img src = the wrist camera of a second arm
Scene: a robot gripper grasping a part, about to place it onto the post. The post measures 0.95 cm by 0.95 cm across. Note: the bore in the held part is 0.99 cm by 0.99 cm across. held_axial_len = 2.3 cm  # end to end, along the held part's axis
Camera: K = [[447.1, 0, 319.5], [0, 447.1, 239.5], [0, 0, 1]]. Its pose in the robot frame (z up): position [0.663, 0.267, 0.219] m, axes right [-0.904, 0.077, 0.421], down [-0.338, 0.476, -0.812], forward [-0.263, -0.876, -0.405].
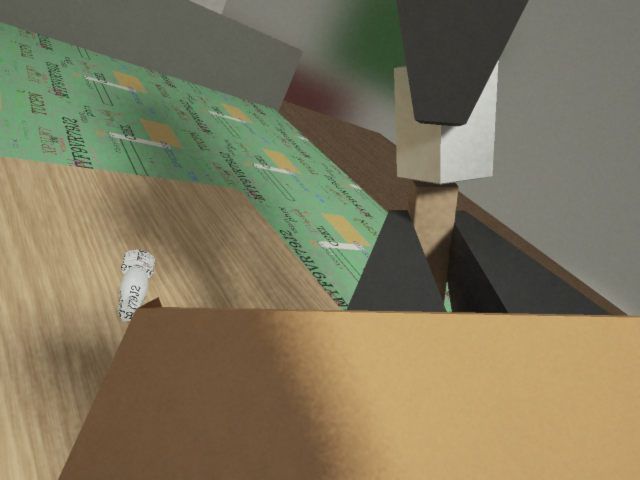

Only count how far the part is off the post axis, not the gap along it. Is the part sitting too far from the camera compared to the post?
No

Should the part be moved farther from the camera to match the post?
Yes

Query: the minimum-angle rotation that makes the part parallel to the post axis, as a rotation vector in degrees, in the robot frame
[-2, -5, 1]

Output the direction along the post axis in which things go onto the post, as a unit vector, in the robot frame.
[-0.42, 0.09, -0.90]

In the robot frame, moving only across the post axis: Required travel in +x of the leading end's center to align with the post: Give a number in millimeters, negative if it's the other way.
1

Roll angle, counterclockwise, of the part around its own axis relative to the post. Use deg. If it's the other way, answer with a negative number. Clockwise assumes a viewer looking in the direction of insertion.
-18

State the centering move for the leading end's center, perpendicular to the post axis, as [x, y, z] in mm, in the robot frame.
[1.2, -3.2, -0.8]

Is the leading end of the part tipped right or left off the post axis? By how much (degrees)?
right, 5°

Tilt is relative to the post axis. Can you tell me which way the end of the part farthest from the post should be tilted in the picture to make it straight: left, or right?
Right

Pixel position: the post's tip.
(433, 181)

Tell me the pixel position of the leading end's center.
(445, 171)

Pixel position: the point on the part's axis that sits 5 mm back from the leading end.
(445, 148)

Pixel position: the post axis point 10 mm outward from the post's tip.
(437, 137)

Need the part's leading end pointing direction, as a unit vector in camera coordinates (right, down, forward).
[0.09, 0.93, 0.37]

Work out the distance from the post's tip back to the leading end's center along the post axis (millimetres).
3 mm

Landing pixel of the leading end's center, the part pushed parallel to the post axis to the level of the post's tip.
(443, 185)
